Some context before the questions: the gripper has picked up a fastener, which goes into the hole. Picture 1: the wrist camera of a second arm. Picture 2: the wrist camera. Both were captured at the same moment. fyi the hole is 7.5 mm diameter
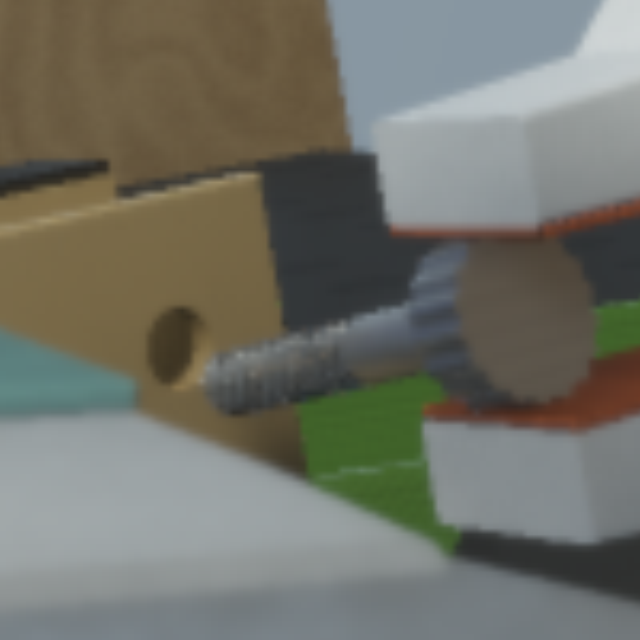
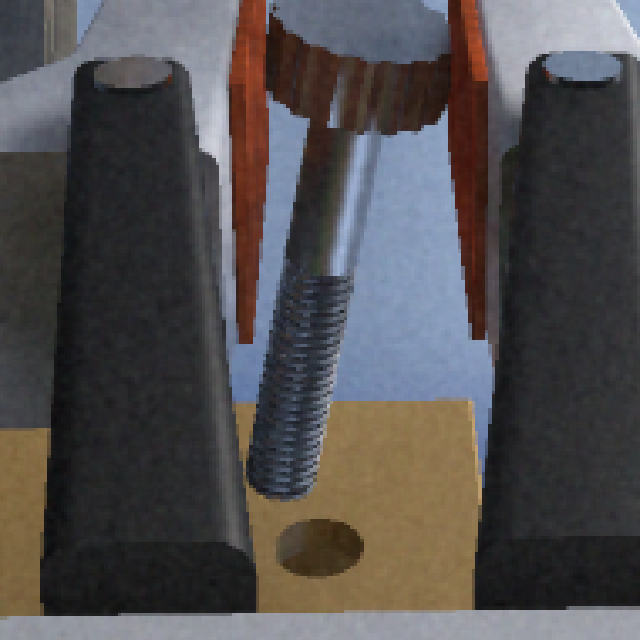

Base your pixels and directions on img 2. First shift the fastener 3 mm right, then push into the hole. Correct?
Not yet. Swing the fastener's rear end 10.6 deg left, pivoting on its tip. Then make that move, and slide it straight in.
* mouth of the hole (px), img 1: (179, 348)
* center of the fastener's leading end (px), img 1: (228, 384)
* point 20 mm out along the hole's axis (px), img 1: (314, 357)
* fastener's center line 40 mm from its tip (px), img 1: (518, 314)
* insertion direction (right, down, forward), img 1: [-0.47, 0.10, 0.88]
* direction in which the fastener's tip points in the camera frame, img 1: [-0.45, 0.29, 0.85]
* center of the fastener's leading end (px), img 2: (279, 479)
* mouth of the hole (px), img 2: (318, 547)
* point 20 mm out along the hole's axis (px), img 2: (313, 333)
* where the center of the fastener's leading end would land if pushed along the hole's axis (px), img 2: (281, 548)
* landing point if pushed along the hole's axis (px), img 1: (185, 381)
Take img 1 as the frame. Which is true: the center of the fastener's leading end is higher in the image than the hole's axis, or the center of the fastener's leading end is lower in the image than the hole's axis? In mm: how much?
lower, 3 mm
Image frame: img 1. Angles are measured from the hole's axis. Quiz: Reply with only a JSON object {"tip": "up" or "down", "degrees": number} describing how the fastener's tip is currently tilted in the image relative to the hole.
{"tip": "down", "degrees": 10.5}
